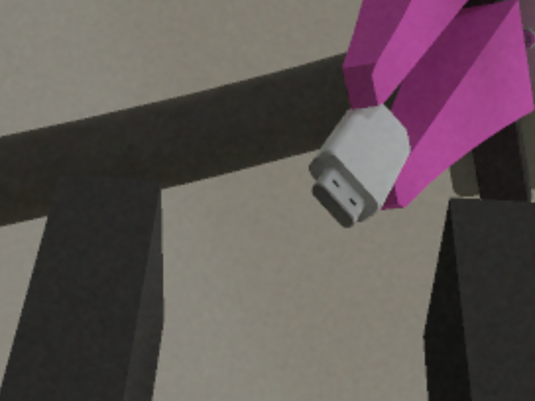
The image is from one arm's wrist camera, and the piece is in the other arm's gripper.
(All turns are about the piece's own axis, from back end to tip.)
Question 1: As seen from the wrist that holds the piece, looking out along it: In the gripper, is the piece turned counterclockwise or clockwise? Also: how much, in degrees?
Clockwise, 31.2°
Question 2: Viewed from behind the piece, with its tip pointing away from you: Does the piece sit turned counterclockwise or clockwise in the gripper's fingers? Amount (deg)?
Clockwise, 31.2°
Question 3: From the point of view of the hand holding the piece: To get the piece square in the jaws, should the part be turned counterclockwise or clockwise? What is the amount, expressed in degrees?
Counterclockwise, 31.2°
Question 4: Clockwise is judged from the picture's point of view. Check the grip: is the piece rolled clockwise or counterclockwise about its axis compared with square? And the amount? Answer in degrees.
Counterclockwise, 31.2°
